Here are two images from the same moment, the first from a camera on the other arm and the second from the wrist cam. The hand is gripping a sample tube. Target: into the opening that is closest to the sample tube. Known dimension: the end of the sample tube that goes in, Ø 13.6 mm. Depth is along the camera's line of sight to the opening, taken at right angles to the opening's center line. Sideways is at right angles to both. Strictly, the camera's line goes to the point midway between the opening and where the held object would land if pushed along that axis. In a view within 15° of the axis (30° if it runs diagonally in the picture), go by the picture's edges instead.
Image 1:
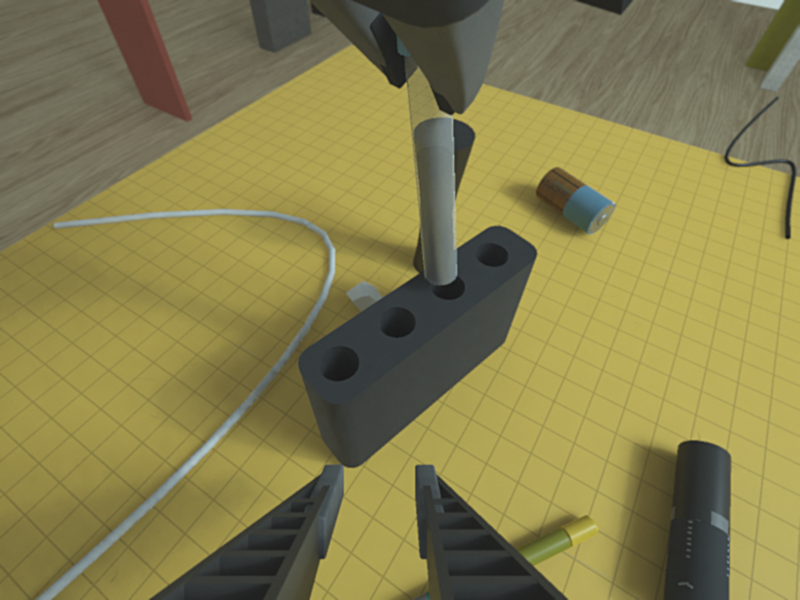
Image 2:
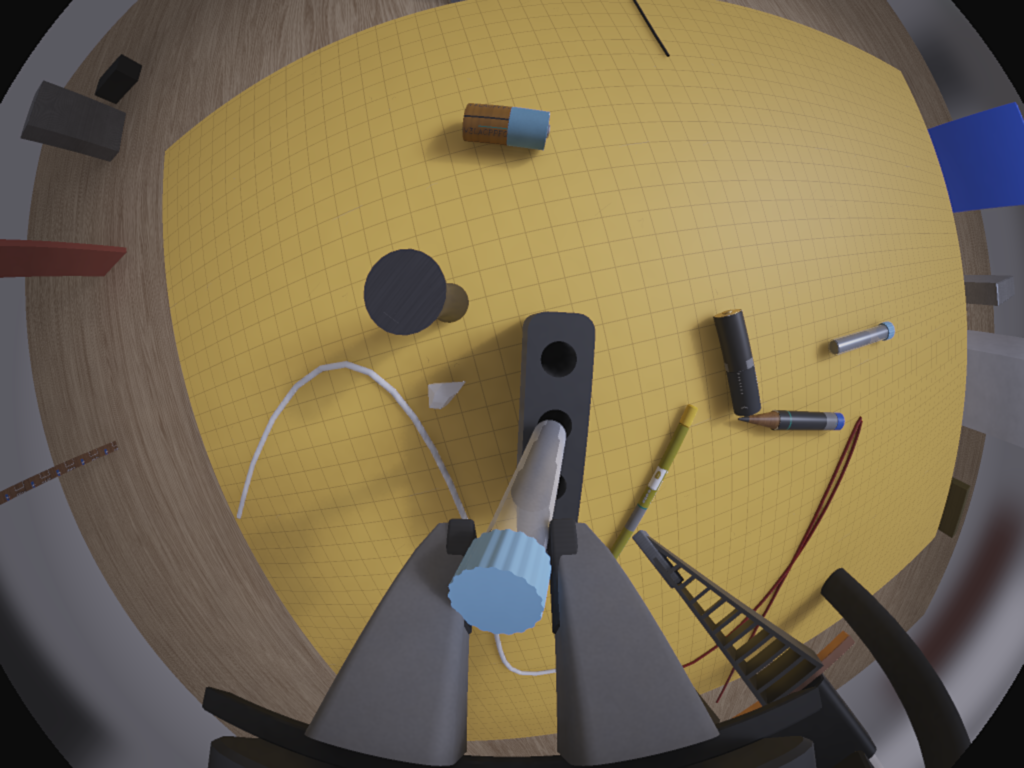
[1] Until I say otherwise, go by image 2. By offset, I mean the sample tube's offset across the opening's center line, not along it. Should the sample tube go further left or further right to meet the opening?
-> right
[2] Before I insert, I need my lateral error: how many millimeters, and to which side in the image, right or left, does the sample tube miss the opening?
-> 3.3 mm, left
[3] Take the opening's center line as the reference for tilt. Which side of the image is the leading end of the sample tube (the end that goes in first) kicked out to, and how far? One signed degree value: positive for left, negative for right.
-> -10°
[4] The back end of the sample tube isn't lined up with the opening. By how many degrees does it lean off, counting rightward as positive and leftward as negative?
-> -10°
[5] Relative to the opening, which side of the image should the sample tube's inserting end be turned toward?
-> Left
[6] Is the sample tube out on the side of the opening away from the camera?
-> Yes
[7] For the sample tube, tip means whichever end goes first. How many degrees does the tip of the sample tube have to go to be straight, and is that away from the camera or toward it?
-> 4°, toward the camera
